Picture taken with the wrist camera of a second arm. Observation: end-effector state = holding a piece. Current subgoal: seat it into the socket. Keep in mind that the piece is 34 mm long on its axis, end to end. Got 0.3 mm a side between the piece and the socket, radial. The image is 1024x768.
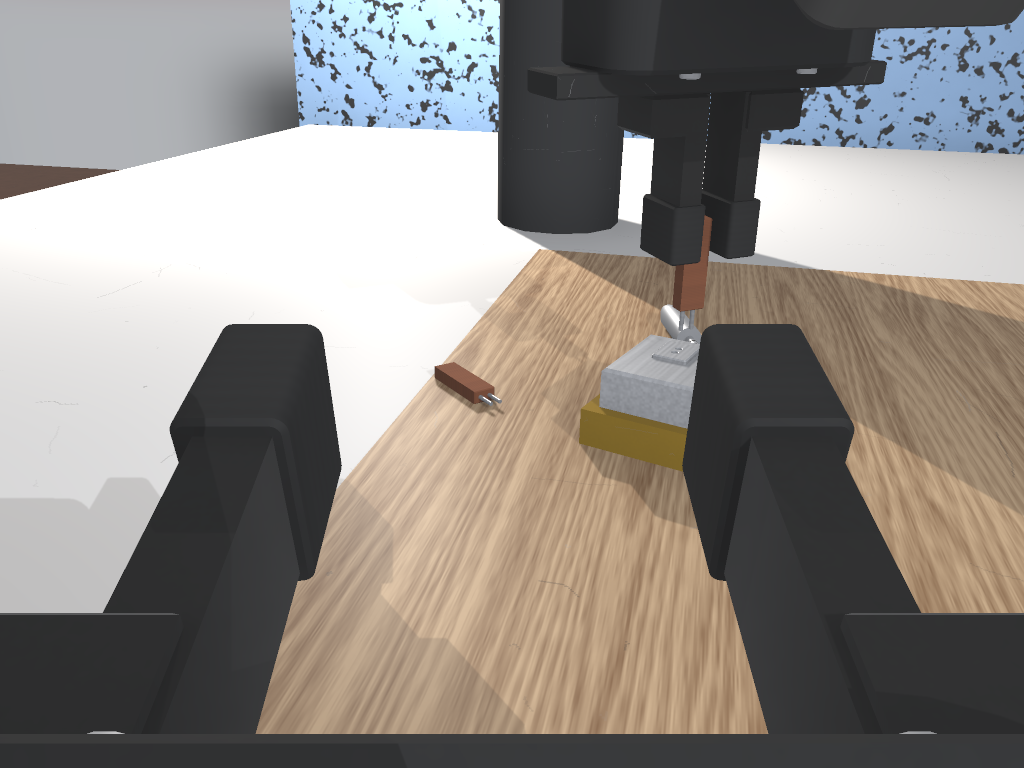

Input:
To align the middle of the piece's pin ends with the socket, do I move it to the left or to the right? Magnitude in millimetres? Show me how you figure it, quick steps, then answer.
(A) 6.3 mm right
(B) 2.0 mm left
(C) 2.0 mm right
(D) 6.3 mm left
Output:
Lower end at (685, 329), socket at (677, 350)
Gap along the axis ≈ 7.6 mm
Pushed straight in, it lands at (683, 352)
Its miss has a component of 6.6 px to the right
Scale that way ≈ 3.33 px/mm
Offset = 6.6 / 3.33 = 2.0 mm
Answer: B
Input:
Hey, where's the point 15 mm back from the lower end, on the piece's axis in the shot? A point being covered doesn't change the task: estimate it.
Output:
(690, 281)
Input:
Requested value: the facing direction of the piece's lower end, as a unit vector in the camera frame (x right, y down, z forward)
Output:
[0.00, 0.90, 0.43]
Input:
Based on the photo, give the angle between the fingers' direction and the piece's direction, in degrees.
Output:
0°
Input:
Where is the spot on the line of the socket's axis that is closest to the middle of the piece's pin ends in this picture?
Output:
(679, 327)
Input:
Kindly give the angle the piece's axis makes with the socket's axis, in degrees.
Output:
3°
